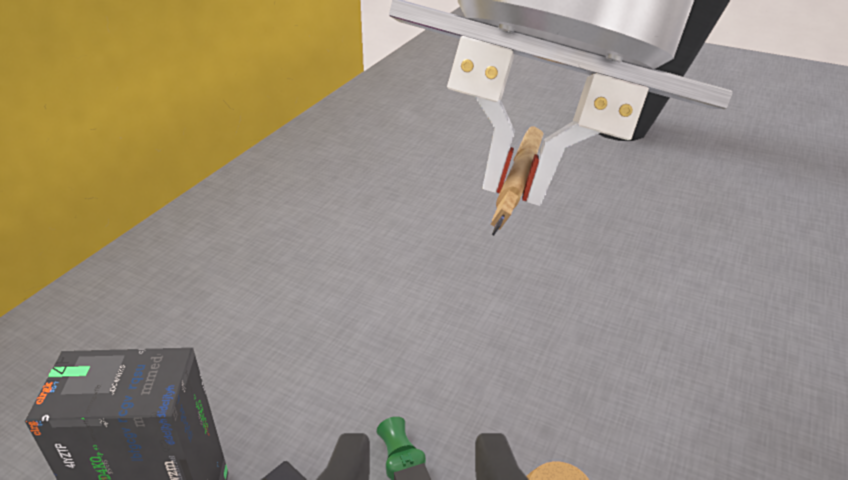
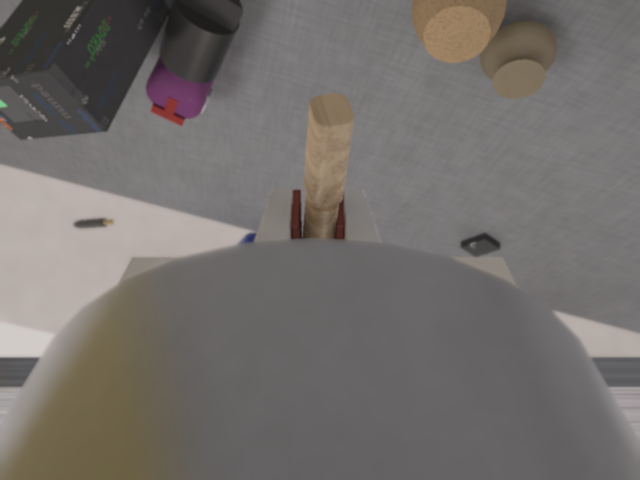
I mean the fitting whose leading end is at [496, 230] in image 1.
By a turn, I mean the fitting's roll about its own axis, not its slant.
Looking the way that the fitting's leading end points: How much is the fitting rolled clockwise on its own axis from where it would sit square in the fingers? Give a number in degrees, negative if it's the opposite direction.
-15
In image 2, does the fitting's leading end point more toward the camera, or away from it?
Away
